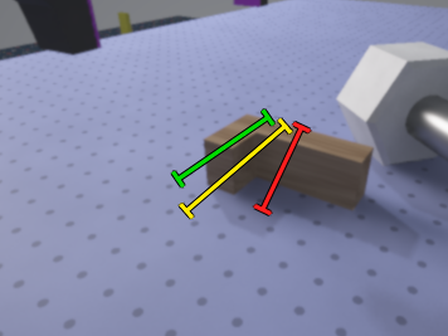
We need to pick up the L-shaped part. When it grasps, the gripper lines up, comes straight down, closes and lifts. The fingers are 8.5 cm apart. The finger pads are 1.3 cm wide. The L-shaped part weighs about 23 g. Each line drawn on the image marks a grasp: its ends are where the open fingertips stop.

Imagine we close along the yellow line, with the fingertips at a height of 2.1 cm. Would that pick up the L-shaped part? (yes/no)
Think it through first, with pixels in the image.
Open fingertips: (186, 210) and (285, 126)
Way in: clear.
The fingers overlap it by 0.5 cm from their tips.
Width at the pads: 3.8 cm
Once gripped, the pads press on it about 5° from head-on.
Weight: about 23 g
Center of mass: (281, 158), 1.0 cm horizontally from the middle of where it's gripped
The pads can hold that.
Answer: yes
